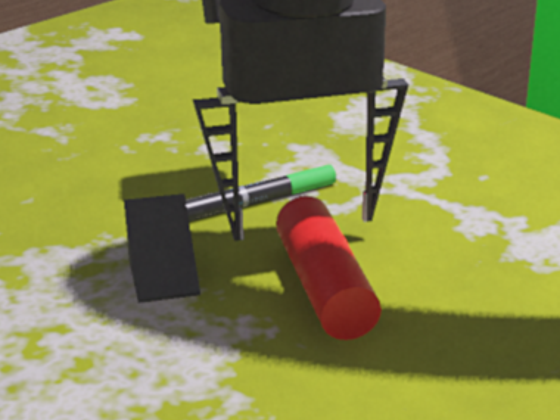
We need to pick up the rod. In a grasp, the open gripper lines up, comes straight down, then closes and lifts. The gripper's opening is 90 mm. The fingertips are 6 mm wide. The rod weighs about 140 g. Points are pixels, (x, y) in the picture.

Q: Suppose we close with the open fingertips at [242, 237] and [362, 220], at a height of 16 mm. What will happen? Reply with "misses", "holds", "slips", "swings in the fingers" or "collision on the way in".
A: holds
